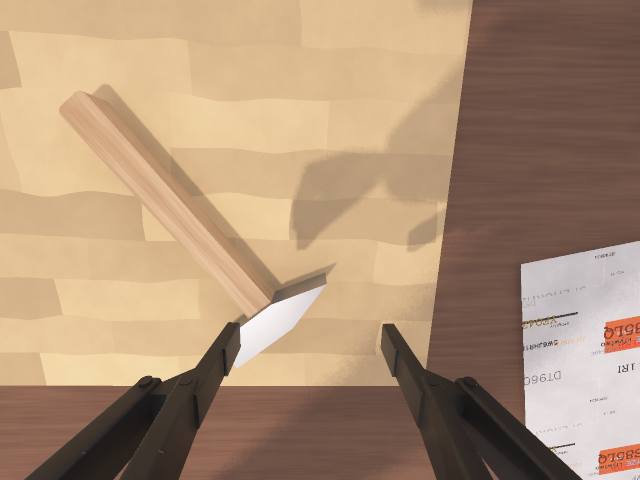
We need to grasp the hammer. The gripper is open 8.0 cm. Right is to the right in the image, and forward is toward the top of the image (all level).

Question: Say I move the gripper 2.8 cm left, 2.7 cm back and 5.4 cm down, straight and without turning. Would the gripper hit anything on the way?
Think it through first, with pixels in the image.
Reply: Path of the gripper's tip: (311, 335) to (277, 326)
Height above the table: 8.9 cm to 3.5 cm
Nothing is in the way.
Answer: No.
